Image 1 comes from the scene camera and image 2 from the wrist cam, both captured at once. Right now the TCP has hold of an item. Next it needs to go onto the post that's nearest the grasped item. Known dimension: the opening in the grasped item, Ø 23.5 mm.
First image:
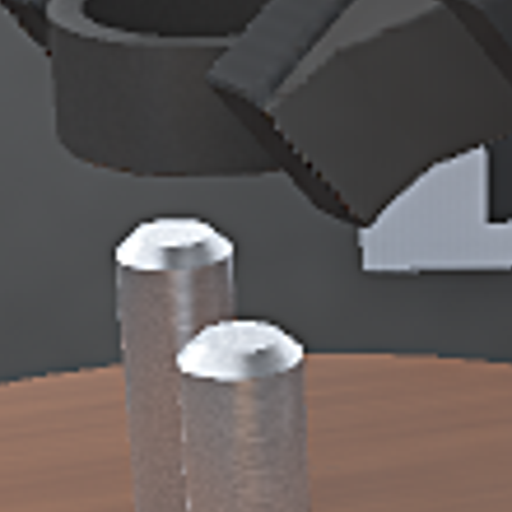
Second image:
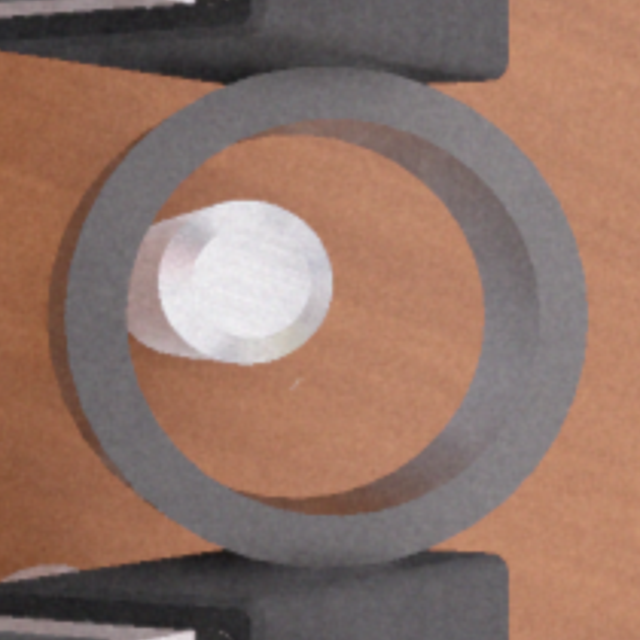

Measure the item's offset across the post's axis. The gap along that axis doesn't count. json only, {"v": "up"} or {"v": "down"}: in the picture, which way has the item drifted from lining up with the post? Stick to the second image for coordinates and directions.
{"v": "down"}
